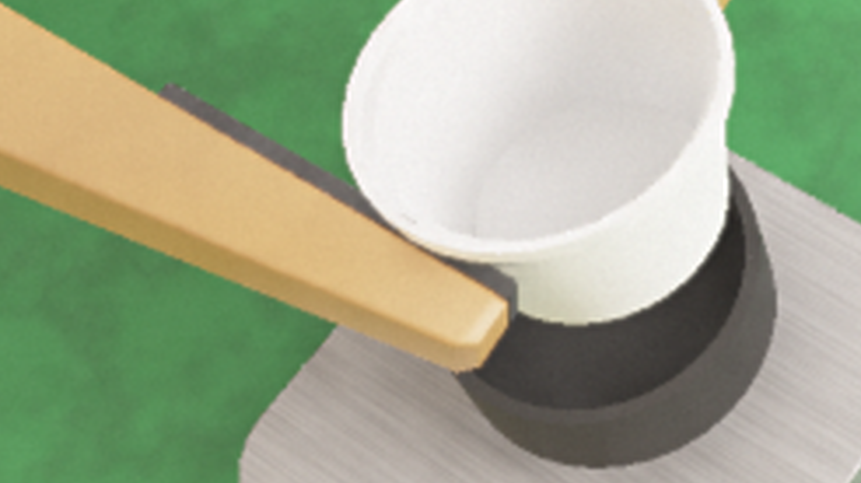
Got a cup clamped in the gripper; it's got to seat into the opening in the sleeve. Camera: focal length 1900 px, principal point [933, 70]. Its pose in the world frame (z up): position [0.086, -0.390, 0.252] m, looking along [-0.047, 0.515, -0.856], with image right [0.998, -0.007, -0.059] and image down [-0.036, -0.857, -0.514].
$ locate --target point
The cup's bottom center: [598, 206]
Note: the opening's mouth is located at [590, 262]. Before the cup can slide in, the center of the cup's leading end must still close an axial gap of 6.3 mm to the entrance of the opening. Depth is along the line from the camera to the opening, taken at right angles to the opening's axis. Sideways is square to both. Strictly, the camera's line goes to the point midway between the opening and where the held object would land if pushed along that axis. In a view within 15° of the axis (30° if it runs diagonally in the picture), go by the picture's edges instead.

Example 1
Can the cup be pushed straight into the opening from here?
No. Tilt the cup's tail end 6° towards the camera, pivoting on its bottom. Shift the cup 3 mm left and 3 mm towards the camera. Then guide it straight in.
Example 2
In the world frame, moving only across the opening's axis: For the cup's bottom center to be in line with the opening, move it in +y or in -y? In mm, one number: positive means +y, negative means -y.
-4
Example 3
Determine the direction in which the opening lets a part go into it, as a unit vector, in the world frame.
[0.00, 0.00, -1.00]
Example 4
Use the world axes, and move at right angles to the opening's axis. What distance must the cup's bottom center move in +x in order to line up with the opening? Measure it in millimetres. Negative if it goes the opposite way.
-2
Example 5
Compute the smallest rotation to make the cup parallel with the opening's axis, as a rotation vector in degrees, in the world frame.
[5, 3, 0]
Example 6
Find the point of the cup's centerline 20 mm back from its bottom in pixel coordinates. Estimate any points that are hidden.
[548, 105]
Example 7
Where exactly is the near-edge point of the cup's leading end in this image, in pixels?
[646, 306]
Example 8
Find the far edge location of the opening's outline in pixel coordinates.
[534, 143]
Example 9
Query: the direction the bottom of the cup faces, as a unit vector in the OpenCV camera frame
[0.12, 0.58, 0.81]
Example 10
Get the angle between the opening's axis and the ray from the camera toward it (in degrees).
29°
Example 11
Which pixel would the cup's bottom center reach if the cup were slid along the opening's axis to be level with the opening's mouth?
[609, 231]
